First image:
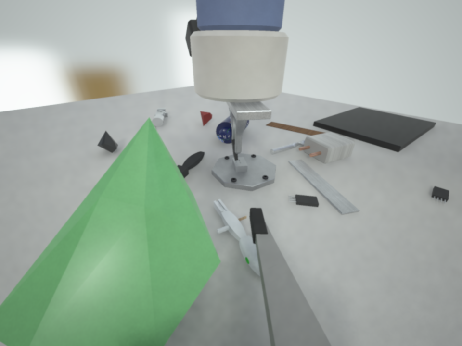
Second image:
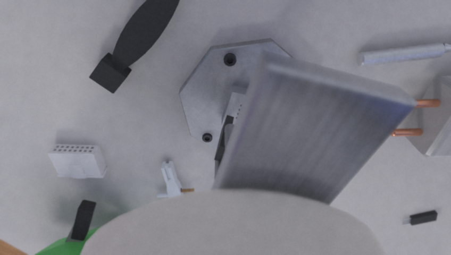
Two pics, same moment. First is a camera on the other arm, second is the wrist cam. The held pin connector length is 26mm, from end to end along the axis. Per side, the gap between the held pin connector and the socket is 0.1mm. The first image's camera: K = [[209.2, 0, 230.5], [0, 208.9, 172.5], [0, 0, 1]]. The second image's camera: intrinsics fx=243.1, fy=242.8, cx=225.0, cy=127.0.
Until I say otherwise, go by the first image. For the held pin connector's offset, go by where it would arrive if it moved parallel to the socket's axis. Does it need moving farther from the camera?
Yes.
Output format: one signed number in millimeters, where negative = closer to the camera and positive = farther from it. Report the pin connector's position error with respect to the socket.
-3.0
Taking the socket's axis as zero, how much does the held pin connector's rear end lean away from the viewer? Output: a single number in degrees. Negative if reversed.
-12
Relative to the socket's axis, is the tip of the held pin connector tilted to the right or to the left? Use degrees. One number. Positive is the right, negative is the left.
6
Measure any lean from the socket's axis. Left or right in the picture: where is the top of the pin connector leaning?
Left
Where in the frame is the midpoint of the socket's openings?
(239, 161)
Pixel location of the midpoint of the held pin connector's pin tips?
(236, 161)
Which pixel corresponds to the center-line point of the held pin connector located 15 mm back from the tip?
(234, 150)
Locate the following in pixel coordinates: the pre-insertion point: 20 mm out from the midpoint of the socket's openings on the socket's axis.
(240, 144)
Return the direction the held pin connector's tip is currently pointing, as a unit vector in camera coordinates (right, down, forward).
[0.10, 0.73, 0.68]
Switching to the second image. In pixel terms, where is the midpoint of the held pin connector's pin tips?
(229, 114)
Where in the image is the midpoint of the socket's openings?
(239, 112)
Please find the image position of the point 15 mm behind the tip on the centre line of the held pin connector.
(224, 136)
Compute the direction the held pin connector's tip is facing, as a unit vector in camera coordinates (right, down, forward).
[0.16, -0.70, 0.70]
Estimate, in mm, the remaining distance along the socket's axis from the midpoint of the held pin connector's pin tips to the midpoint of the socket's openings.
1.2 mm
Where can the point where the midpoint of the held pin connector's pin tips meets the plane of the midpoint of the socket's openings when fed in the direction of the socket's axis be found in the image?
(229, 113)
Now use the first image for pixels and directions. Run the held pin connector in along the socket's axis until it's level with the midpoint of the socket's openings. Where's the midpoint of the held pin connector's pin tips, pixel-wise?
(236, 162)
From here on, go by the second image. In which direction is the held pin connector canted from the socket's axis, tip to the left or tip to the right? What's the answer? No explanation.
right
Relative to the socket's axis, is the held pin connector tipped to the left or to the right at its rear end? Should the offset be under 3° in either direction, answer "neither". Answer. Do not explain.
left
